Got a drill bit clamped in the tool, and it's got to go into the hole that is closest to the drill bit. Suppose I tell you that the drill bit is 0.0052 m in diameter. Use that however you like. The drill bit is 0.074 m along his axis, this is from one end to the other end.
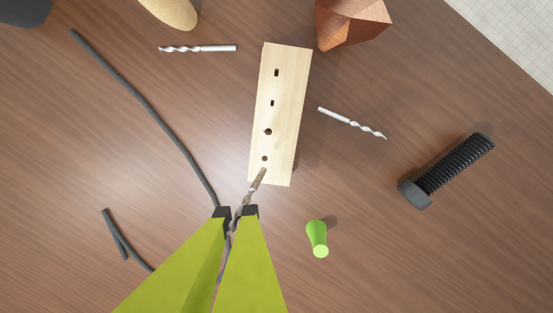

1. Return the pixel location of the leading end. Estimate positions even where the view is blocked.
(264, 169)

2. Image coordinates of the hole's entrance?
(264, 158)

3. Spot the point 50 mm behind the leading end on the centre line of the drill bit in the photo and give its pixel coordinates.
(244, 205)

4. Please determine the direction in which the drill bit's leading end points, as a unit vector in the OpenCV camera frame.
[0.22, -0.39, 0.89]

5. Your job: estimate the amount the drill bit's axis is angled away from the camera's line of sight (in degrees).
31°

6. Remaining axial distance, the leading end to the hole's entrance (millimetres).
Unclear at this size: roughly 18 to 40 mm. A closer look would settle it.

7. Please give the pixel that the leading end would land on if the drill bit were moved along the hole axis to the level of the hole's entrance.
(264, 159)

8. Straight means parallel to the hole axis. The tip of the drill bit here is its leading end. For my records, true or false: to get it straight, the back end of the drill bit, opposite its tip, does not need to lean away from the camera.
True

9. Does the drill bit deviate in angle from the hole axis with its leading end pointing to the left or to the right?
Right

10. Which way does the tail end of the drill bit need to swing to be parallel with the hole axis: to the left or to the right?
Right
